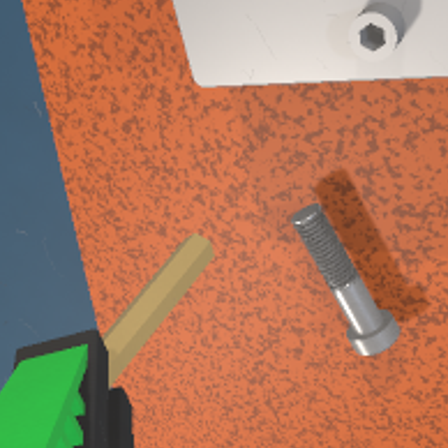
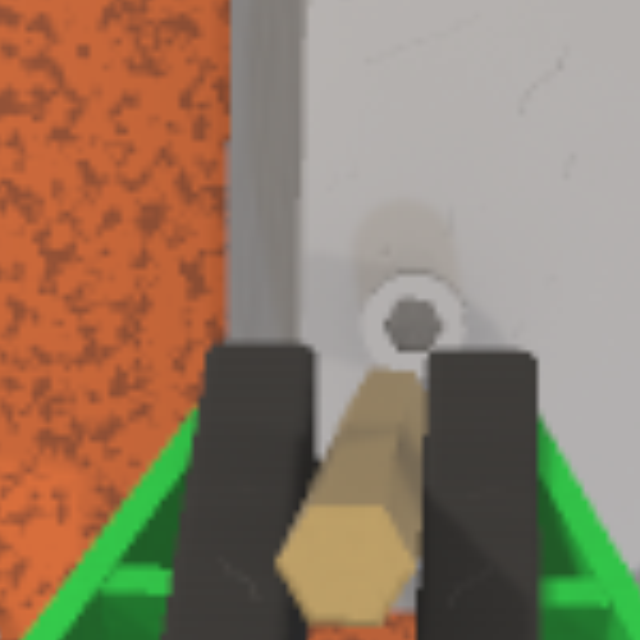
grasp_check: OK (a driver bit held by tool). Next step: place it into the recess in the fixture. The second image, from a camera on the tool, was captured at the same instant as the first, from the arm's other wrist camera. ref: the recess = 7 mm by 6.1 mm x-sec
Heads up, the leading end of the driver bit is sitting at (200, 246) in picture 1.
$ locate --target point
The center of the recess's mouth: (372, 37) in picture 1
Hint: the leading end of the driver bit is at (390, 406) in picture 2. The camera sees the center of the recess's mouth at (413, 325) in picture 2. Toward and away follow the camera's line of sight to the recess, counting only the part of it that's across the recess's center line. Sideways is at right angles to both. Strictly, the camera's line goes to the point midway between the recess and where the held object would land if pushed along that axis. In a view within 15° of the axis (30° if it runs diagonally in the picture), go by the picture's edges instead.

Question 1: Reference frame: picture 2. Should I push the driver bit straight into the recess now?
Yes. It's lined up and straight, so guide it straight in.
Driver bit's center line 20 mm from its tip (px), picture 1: (145, 313)
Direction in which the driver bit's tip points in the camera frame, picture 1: [0.54, -0.68, 0.50]
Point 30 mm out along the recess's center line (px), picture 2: (407, 347)
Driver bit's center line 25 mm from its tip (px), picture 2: (379, 448)
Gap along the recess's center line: 84.0 mm
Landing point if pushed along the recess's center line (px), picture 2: (413, 325)
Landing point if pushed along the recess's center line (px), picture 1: (372, 37)
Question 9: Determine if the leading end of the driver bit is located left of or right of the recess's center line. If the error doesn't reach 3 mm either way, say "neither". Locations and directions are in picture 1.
neither
